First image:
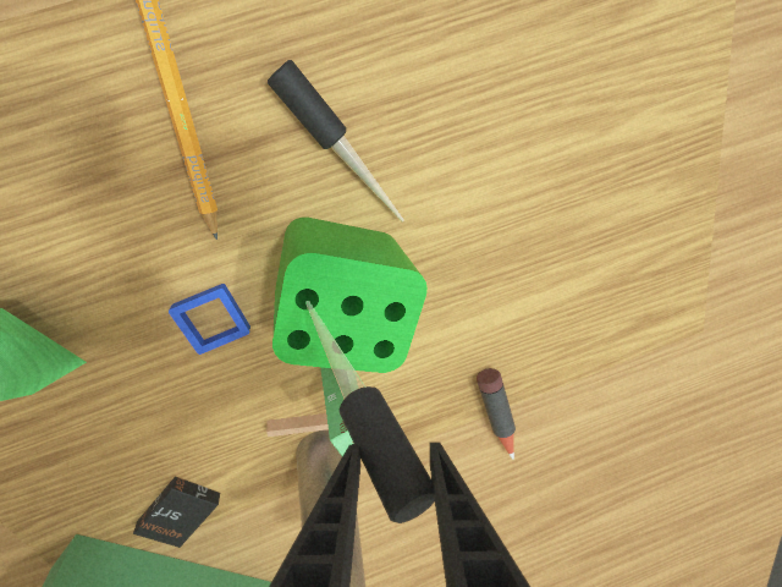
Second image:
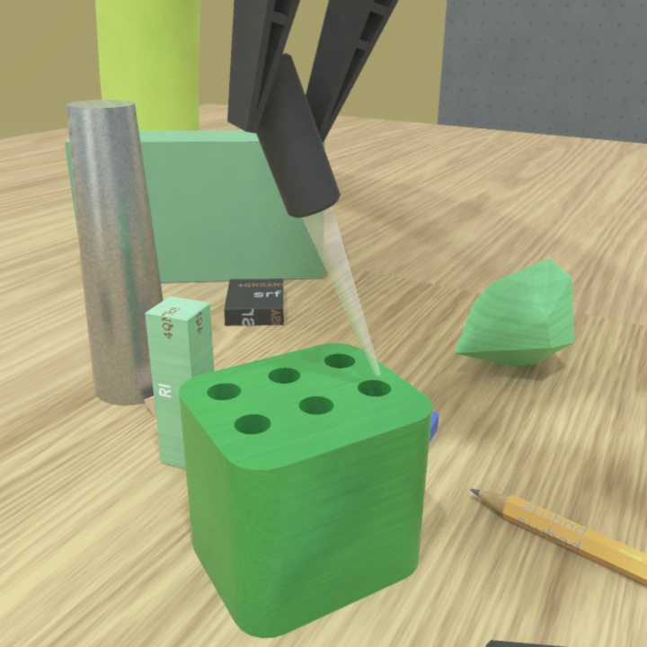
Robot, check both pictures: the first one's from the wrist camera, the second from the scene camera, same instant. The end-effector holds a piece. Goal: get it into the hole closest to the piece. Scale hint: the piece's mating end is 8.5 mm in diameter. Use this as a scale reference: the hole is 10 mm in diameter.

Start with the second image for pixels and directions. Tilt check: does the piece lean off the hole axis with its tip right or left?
Right
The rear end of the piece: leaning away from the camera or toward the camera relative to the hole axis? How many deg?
Toward, 2.3°
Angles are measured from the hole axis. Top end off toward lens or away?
toward
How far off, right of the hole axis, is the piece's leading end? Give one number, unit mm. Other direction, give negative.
0.8
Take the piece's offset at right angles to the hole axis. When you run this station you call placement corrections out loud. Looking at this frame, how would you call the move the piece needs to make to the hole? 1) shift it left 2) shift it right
1
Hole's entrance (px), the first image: x=307, y=299
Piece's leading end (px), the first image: x=307, y=302
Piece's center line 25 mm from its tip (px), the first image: x=328, y=343
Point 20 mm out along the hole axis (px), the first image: x=309, y=322
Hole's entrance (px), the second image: x=374, y=388
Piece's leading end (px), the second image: x=377, y=374
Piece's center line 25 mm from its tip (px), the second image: x=350, y=300
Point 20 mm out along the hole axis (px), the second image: x=377, y=326
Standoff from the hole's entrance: 5.0 mm
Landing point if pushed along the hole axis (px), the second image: x=377, y=389
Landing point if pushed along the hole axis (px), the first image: x=306, y=297
